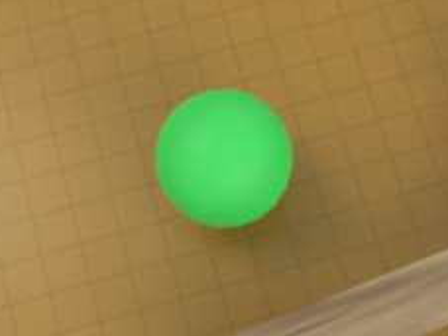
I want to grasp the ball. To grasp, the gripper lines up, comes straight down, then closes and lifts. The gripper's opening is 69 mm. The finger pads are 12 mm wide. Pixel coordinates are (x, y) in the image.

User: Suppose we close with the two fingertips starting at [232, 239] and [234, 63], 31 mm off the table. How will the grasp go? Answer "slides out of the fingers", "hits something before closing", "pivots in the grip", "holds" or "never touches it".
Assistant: holds
